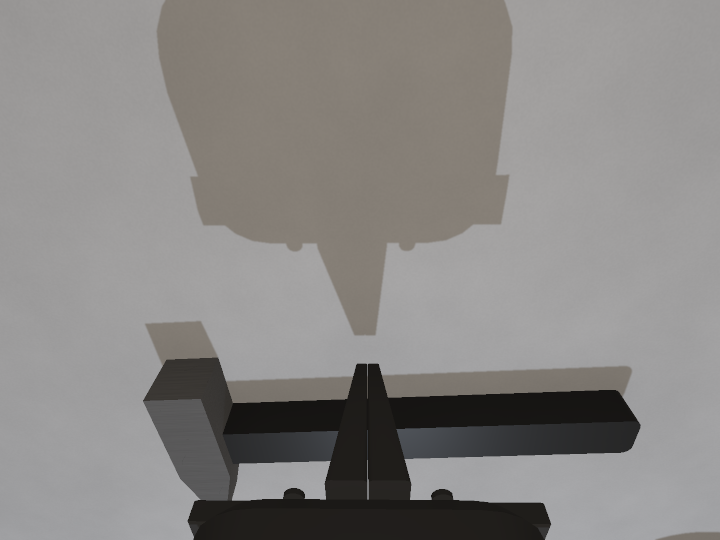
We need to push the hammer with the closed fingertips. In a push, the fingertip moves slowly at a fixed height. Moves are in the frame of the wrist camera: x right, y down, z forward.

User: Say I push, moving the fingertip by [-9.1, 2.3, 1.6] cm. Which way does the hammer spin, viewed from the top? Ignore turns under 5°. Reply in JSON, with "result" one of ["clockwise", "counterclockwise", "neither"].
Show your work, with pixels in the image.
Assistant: The push goes from [367, 372] to [137, 420].
In the image, it goes mostly left.
The center of mass is at [230, 434]. Projected to the push's height, it's at [228, 438].
The push's line passes above the center of mass.
Pushing left, above the center of mass, turns it counterclockwise.
Answer: {"result": "counterclockwise"}

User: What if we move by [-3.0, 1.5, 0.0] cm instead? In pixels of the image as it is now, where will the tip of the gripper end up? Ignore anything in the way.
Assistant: [285, 414]
